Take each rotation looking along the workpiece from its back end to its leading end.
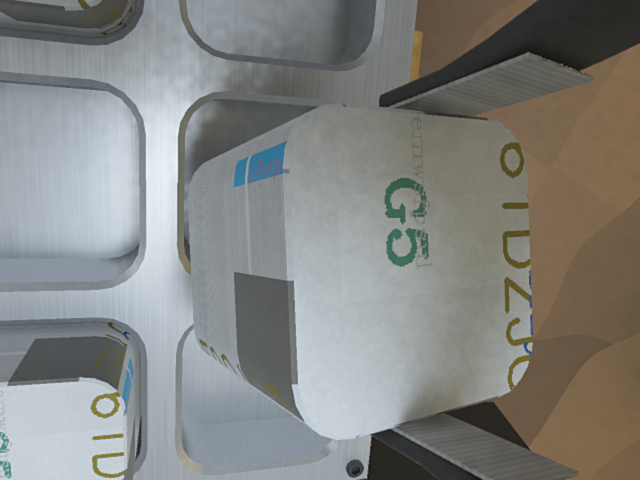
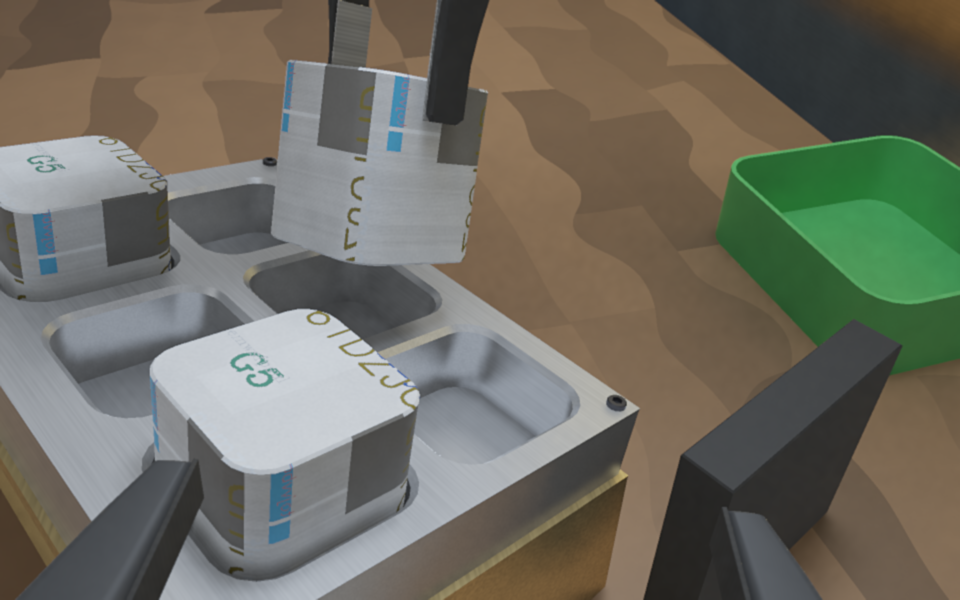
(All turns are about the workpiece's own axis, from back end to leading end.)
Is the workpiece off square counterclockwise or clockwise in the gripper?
Counterclockwise
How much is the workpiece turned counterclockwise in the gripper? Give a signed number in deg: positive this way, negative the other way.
7
